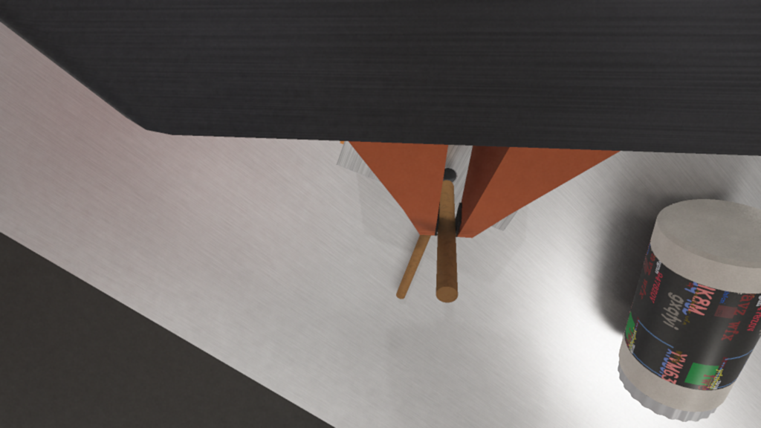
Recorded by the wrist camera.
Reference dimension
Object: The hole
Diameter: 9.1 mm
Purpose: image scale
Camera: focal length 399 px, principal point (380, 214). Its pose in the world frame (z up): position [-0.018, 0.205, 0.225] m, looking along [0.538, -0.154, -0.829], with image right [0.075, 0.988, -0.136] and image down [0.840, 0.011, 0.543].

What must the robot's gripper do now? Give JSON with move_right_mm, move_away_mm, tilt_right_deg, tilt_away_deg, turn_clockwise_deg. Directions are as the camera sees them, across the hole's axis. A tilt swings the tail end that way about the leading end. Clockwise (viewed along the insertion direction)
{"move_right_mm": 0.6, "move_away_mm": 0.6, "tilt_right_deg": 0, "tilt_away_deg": 0, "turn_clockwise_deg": 0}
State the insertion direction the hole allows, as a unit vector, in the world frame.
[0.00, 0.00, -1.00]
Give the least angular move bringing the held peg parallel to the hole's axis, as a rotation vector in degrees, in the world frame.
[0, 0, 0]
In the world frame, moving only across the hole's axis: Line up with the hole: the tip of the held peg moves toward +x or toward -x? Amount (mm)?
+x, 0.6 mm
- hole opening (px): (447, 176)
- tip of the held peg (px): (446, 186)
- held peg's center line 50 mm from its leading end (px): (446, 250)
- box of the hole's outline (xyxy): [438, 168, 456, 184]
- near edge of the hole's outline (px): (447, 168)
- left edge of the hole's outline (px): (438, 176)
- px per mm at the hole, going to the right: 2.0
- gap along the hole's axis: 11.8 mm
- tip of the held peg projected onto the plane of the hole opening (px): (446, 175)
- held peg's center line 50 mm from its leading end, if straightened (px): (446, 250)
